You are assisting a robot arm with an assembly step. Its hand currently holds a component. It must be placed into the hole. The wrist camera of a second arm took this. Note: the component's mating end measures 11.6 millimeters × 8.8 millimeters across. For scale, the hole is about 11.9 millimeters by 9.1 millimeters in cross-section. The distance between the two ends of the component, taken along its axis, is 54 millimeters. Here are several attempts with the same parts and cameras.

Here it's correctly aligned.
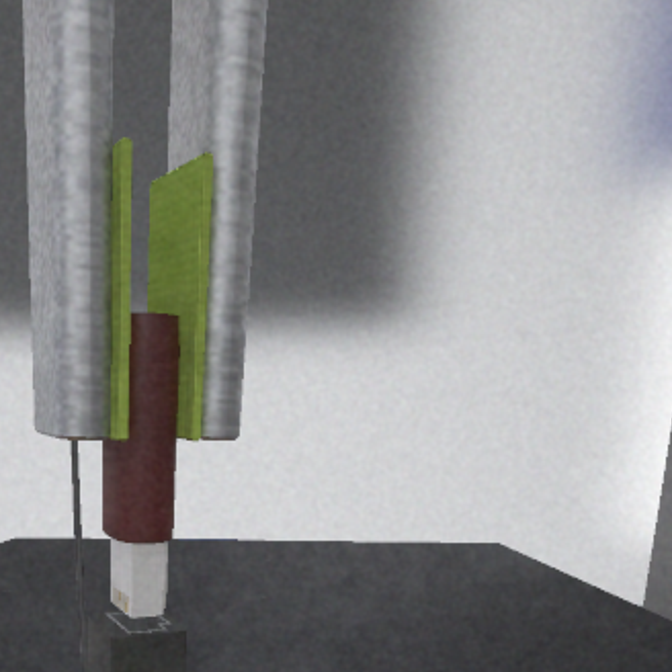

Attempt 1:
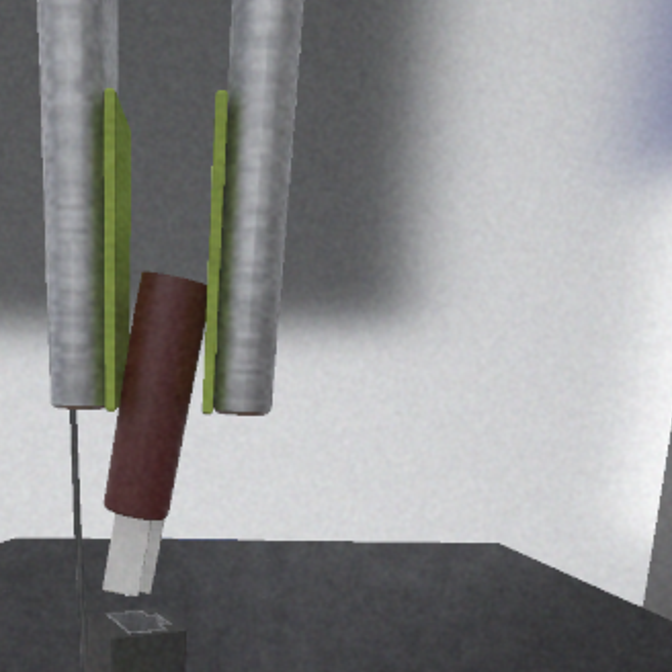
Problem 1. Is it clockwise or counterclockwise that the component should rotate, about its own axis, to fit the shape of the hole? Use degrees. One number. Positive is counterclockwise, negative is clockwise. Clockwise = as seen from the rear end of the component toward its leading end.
27
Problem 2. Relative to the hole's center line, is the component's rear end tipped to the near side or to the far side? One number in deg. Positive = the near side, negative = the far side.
2
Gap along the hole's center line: 8.5 mm
